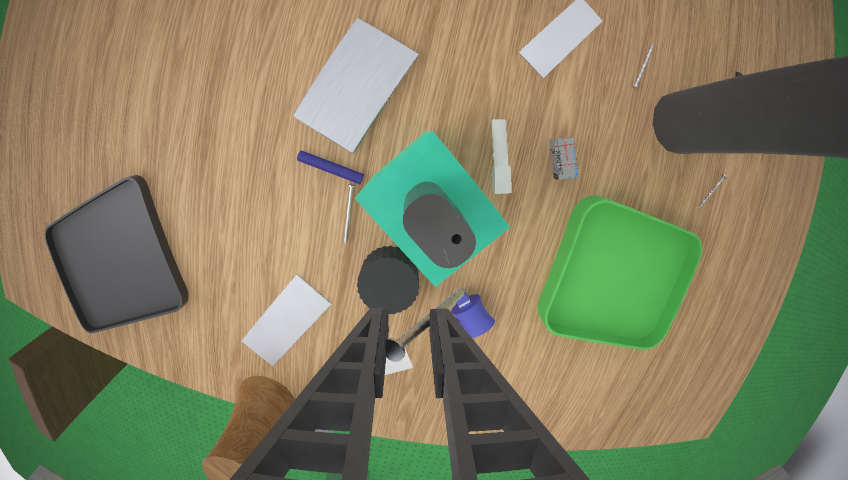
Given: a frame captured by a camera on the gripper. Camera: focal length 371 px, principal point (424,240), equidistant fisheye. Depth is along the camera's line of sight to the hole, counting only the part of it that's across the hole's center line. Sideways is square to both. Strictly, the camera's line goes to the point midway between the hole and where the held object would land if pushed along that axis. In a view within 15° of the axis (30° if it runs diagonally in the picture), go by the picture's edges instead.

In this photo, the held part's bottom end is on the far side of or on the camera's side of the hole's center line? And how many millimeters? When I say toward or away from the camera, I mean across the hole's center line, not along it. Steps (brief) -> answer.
Tip at (464,288), hole at (456,239)
Gap along the axis ≈ 28.9 mm
Pushed straight in, it lands at (455,262)
Its miss has a component of 21.3 px away from the camera
Scale that way ≈ 2.14 px/mm
Offset = 21.3 / 2.14 = 10.0 mm
=> far side, 10.0 mm

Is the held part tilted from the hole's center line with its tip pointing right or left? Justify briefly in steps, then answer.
Tip at (464,288)
50 mm back along its center line: (393,350)
If it were straight, that would be at (491,368)
The difference has a component of 86.7 px left
At about 3.89 px/mm, that's 86.7 / 3.89 = 22.3 mm
Its rear end leans asin(22.3 / 50) = 26° that way, so its tip points right
=> right

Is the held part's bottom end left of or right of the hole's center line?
left

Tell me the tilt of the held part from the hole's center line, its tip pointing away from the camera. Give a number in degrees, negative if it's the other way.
14
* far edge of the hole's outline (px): (458,243)
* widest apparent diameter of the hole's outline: 11 px
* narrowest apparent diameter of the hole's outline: 10 px
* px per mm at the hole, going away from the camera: 2.2
